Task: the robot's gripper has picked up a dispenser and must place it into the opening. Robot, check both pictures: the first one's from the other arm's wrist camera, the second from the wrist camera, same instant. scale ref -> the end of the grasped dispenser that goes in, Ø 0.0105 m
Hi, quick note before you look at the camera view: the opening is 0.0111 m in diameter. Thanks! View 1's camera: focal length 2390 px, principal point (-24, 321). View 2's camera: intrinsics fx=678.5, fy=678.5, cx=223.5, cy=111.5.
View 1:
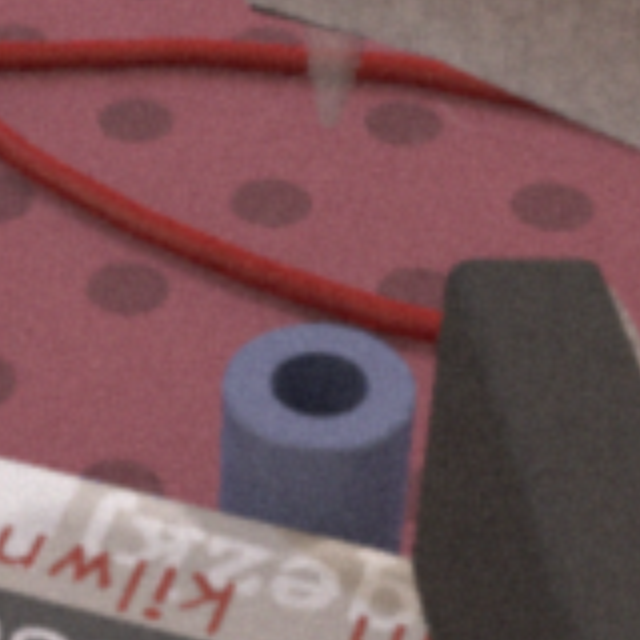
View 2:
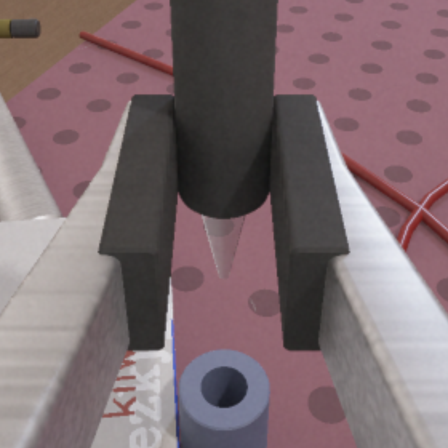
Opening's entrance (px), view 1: (319, 384)
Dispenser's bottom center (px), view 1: (329, 121)
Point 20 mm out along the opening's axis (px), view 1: (329, 244)
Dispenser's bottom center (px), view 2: (223, 275)
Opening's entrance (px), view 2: (224, 386)
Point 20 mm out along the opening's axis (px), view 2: (224, 329)
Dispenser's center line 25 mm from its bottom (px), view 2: (223, 180)
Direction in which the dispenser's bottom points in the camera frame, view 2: [0.00, 0.84, 0.54]
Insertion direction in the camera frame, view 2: [0.00, 0.84, 0.54]
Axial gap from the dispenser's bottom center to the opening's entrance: 35.7 mm
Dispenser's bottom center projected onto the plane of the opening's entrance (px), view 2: (223, 383)
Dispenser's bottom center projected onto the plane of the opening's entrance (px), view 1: (312, 382)
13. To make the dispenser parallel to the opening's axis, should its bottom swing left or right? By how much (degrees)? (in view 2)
0°
